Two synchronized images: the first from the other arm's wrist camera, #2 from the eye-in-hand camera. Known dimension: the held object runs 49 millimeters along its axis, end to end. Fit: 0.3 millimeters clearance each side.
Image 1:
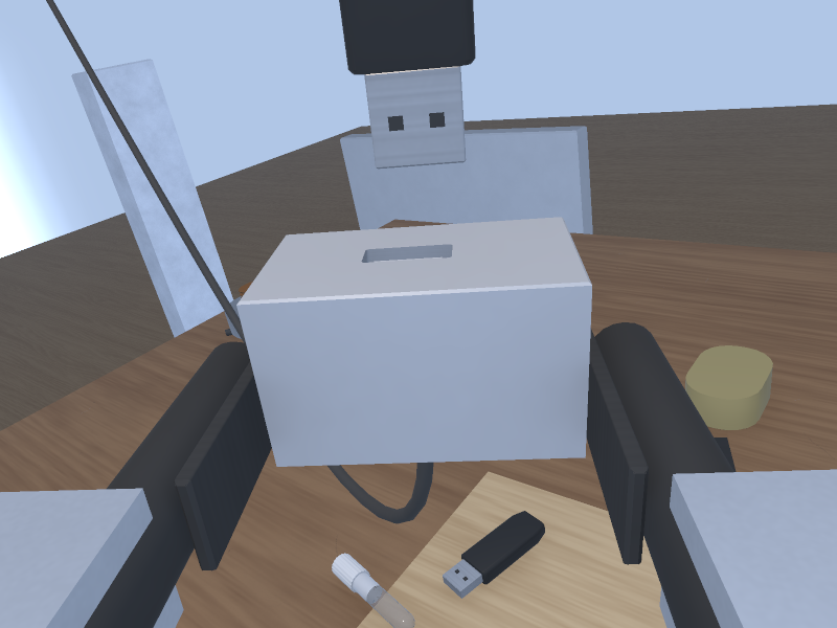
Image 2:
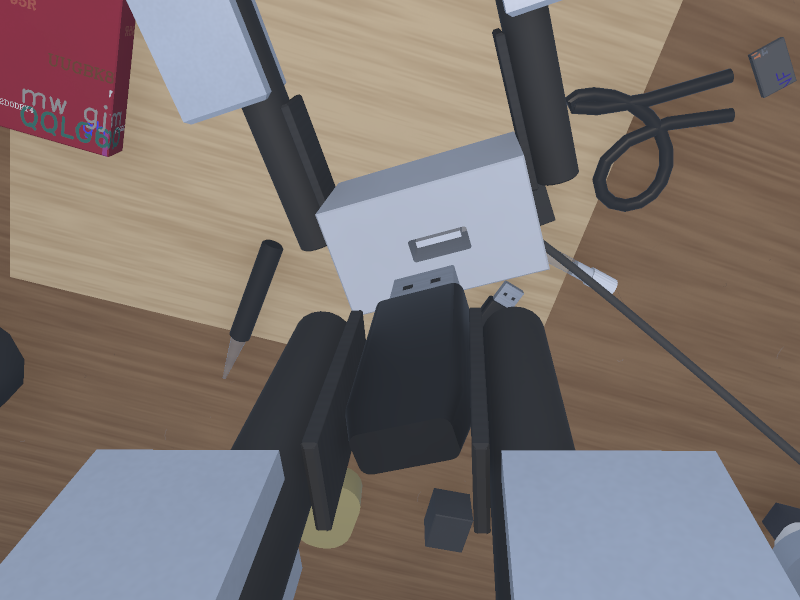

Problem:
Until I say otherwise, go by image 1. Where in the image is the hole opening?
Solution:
(407, 253)

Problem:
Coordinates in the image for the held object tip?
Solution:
(421, 162)

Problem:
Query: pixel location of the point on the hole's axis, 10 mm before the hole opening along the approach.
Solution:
(400, 183)

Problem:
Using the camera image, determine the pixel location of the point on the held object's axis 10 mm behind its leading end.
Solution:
(414, 83)

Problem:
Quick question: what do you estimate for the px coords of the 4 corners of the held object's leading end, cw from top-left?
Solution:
(379, 161), (465, 154), (466, 162), (375, 169)

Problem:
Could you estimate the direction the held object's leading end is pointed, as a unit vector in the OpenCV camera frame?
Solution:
[0.09, 0.88, 0.46]

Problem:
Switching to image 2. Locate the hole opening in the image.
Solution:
(439, 244)

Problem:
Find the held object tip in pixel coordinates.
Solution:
(426, 282)

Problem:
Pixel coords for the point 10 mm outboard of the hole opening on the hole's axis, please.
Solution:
(437, 262)

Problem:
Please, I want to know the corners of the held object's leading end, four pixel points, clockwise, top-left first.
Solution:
(393, 279), (453, 264), (460, 285), (400, 299)

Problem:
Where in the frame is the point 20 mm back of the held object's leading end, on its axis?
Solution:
(420, 331)

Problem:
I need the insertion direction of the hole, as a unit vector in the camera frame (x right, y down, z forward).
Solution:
[0.09, -0.43, 0.90]

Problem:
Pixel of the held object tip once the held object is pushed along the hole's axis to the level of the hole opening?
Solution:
(429, 259)

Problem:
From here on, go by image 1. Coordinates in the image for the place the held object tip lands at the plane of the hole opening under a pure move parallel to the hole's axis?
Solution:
(428, 245)

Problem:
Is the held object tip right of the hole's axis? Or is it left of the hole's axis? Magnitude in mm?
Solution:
3 mm right

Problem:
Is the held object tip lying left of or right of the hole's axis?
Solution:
right

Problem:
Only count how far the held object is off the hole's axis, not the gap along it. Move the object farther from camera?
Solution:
No

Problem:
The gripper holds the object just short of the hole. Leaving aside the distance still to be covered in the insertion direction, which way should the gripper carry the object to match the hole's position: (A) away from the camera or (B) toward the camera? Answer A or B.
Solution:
B

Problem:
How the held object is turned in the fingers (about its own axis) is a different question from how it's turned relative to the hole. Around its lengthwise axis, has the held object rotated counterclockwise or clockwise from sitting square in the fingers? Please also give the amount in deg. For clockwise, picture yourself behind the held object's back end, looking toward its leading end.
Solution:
14 degrees counterclockwise
